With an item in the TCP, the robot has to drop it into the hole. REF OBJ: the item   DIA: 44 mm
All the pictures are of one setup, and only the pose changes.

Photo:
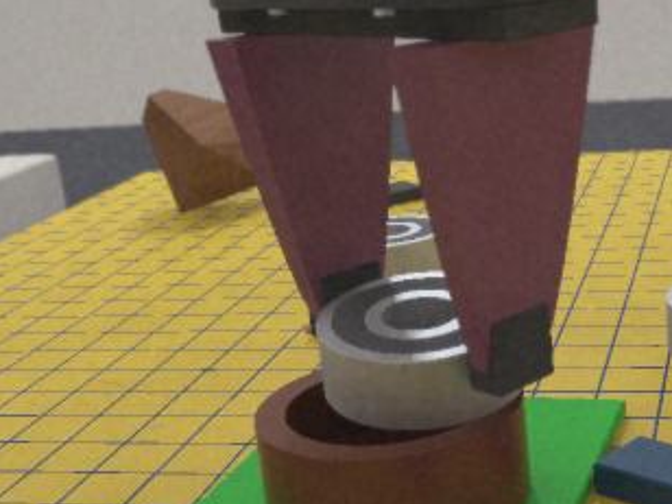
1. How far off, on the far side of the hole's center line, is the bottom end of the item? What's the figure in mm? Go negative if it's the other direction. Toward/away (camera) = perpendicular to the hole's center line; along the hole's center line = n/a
4.2

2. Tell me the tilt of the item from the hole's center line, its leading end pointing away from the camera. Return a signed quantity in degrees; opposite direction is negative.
7

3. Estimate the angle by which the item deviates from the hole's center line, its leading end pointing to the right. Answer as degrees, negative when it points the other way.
0

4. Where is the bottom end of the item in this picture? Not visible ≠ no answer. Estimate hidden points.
[426, 377]

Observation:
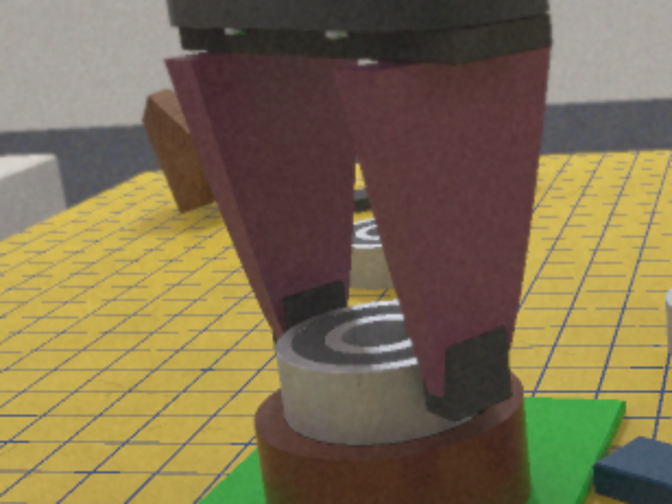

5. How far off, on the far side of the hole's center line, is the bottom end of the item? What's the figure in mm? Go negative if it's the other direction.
0.0

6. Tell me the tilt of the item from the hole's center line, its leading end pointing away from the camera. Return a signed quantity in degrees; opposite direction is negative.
0

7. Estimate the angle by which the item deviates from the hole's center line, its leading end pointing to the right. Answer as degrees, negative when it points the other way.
0

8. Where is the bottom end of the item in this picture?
[389, 400]

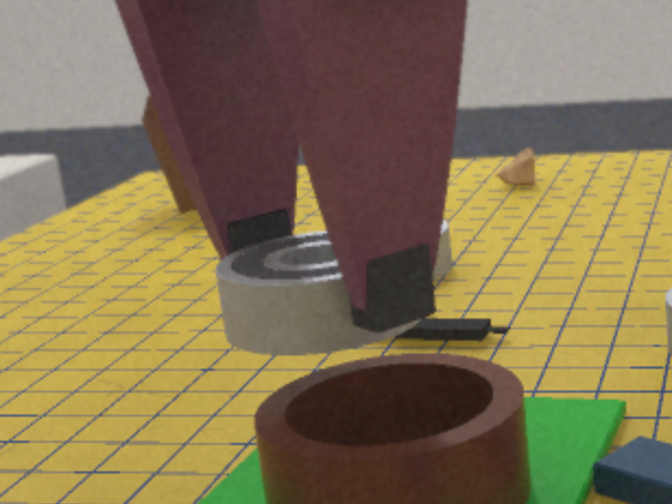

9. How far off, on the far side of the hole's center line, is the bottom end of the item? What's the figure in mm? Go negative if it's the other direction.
17.8

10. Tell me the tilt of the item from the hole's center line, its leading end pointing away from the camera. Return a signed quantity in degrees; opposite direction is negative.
-1

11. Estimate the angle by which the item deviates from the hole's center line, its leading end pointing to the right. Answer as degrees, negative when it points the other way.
0

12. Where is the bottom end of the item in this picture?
[326, 320]

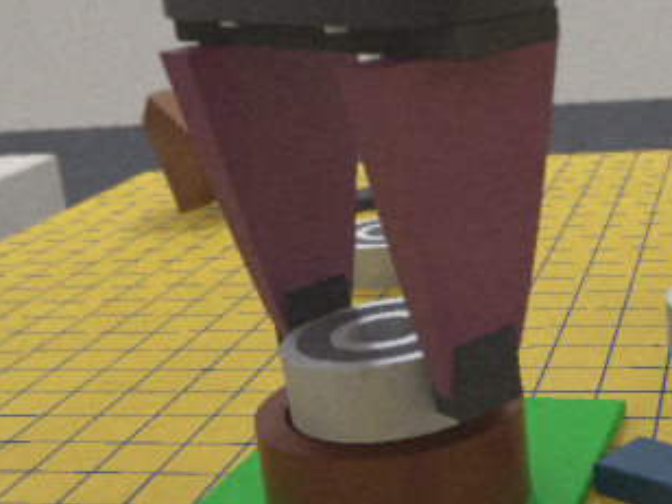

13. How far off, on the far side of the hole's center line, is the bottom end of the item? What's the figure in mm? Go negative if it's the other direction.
-5.1

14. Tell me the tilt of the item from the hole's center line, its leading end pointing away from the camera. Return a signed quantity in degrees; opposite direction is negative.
-1

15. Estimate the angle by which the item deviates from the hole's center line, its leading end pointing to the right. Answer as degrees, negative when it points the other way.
3

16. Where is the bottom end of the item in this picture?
[397, 398]

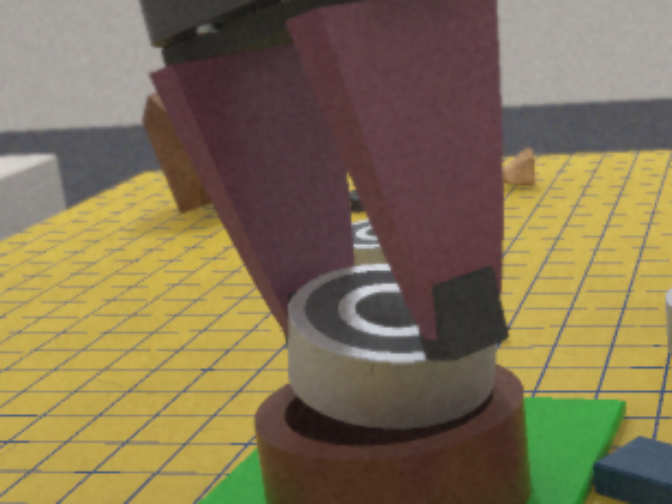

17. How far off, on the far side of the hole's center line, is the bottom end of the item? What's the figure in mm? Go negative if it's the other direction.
3.8

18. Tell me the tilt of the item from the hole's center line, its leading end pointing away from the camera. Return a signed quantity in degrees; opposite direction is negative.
10

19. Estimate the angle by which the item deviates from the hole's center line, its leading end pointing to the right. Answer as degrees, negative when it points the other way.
-8

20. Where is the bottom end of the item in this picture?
[392, 372]

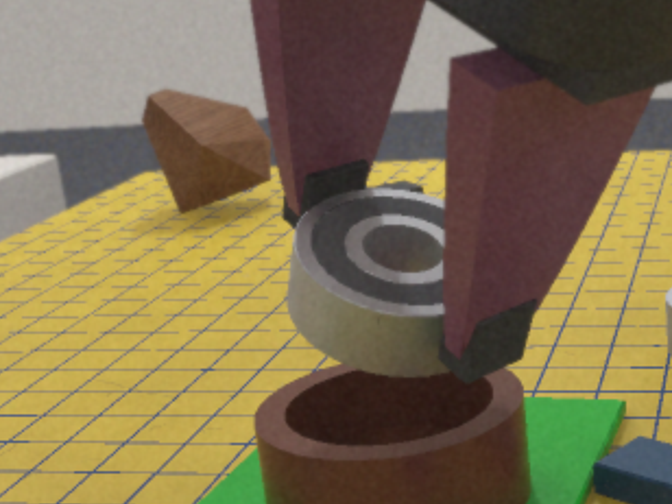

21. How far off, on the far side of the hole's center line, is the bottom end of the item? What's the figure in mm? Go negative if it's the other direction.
2.1

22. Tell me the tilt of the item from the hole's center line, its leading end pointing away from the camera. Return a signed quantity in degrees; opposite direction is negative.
21

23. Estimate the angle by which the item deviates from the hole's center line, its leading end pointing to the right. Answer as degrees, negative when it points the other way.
-13

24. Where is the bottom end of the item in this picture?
[392, 307]

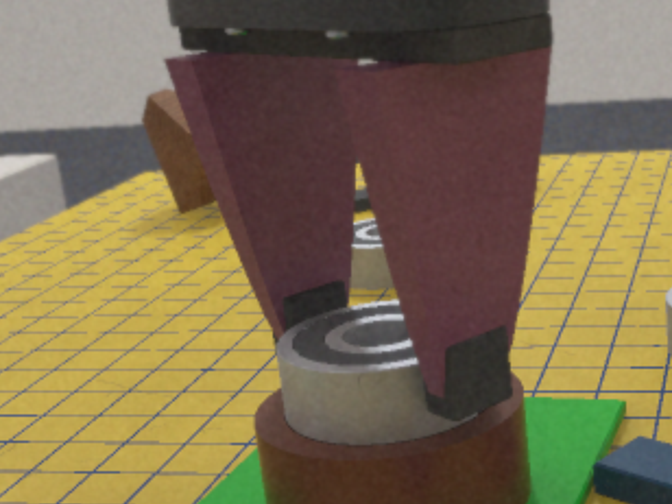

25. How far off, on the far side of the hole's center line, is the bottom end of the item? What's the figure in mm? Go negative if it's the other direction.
0.0

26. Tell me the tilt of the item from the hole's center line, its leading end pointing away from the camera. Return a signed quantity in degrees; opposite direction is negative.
0

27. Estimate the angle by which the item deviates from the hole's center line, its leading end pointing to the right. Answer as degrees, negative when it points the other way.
0

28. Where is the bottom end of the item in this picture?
[389, 400]

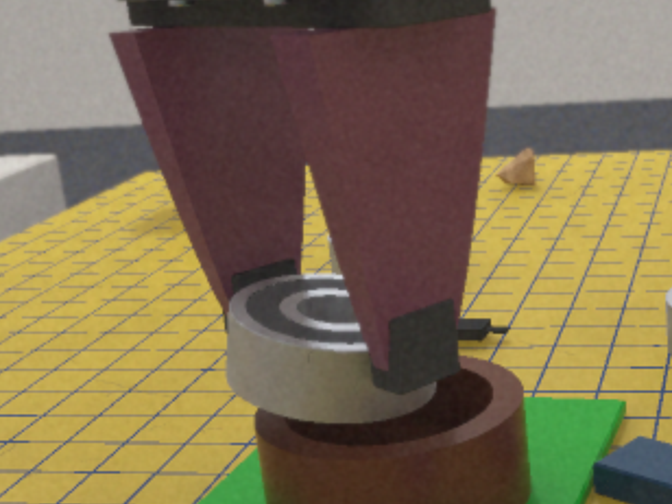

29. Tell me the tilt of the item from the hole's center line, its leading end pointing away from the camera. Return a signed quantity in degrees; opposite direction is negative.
4

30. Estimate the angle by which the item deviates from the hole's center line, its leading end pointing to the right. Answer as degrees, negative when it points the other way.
-11

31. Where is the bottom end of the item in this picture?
[332, 376]
